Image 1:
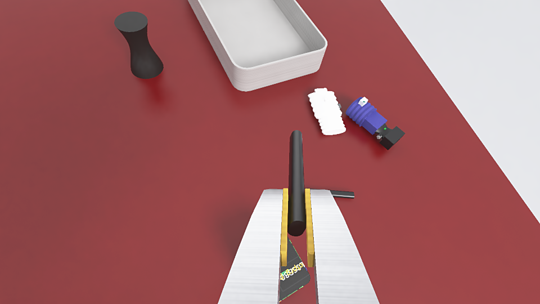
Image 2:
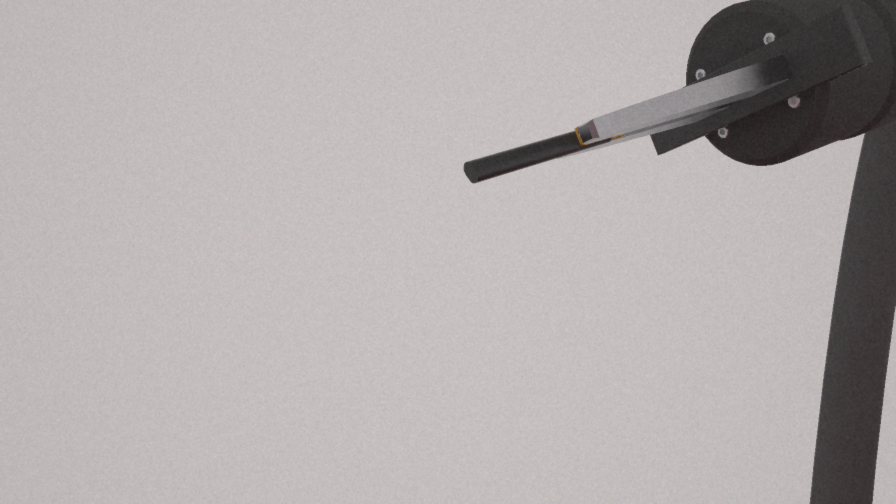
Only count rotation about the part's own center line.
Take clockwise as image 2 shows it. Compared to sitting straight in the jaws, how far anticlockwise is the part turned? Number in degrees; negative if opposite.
22
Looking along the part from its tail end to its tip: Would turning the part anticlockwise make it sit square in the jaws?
Yes
